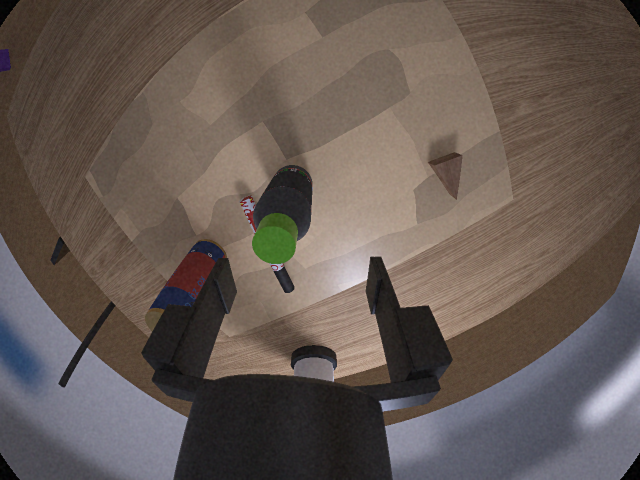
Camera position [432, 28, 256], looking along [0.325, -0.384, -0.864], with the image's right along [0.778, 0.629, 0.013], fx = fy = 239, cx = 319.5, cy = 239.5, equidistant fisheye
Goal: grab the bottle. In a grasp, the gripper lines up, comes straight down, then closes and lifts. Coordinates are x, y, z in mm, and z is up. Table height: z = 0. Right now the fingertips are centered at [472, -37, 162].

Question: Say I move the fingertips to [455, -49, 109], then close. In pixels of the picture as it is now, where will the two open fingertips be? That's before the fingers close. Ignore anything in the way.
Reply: [226, 227] and [323, 225]

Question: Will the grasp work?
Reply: Yes

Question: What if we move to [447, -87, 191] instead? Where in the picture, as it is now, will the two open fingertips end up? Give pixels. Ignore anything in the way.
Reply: [150, 333] and [264, 348]

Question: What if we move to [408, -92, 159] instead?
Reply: [125, 269] and [211, 273]

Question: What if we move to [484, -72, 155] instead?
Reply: [228, 309] and [337, 311]

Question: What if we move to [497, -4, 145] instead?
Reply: [309, 242] and [429, 240]
